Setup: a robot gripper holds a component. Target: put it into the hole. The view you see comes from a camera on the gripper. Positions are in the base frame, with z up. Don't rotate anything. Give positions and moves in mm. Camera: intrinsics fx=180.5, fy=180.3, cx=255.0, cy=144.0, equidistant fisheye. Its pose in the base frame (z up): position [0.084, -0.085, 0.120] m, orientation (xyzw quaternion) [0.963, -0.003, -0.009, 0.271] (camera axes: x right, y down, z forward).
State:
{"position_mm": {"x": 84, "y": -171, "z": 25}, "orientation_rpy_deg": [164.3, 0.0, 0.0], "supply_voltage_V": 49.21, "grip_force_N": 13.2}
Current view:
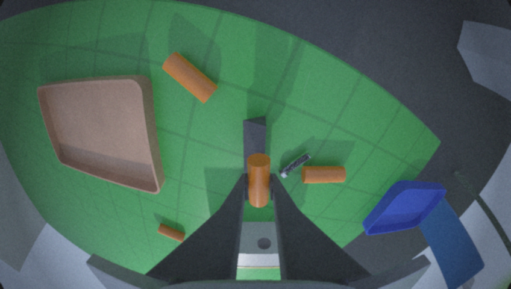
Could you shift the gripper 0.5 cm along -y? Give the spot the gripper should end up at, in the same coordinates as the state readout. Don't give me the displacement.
{"x": 84, "y": -176, "z": 25}
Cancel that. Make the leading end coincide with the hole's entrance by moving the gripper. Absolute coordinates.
{"x": 90, "y": -245, "z": 24}
